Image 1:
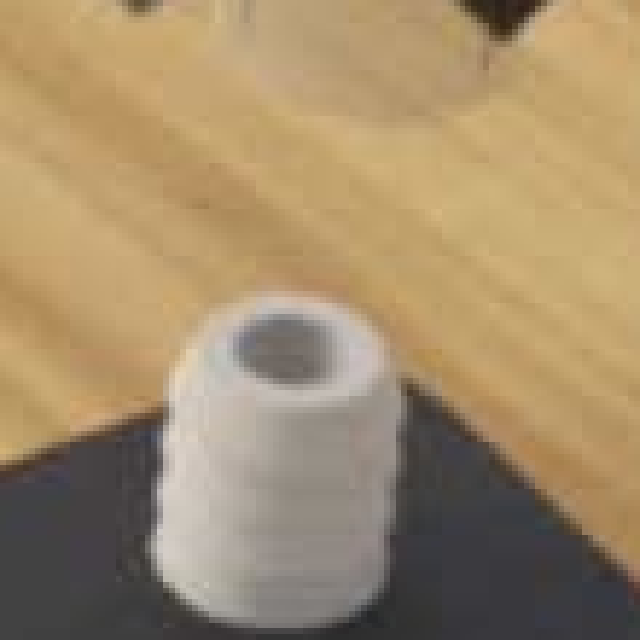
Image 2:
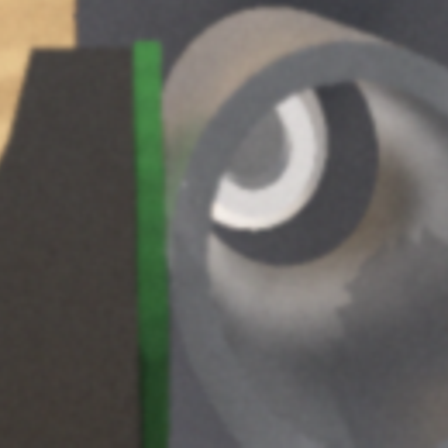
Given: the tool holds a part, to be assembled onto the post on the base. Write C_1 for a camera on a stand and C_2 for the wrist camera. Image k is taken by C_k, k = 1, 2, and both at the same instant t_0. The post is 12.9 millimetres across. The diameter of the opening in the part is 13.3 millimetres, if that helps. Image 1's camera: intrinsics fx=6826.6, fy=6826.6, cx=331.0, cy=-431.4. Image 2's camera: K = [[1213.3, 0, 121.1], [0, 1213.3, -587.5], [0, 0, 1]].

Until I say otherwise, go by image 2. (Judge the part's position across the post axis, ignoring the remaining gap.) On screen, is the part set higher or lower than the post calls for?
higher

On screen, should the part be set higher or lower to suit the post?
lower

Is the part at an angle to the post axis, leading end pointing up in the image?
no

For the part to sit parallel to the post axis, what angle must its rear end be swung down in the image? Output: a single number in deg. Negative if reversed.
+2

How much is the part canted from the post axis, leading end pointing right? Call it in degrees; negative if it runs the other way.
0

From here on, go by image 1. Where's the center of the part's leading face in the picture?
(366, 38)

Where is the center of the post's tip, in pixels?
(291, 350)

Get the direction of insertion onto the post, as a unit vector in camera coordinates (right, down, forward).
[-0.08, 0.86, 0.50]

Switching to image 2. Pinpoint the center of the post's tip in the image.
(252, 143)

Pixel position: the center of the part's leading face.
(278, 146)

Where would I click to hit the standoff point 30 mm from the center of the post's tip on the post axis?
(303, 238)

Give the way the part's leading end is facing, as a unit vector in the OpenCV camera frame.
[0.00, 0.40, 0.92]

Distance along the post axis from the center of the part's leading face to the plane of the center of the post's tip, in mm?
19.5 mm

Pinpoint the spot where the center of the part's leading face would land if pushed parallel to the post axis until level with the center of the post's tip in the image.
(249, 102)

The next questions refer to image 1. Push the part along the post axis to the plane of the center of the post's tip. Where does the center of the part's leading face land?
(336, 335)

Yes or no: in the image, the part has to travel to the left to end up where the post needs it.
Yes

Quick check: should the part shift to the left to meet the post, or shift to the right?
It should shift to the left.
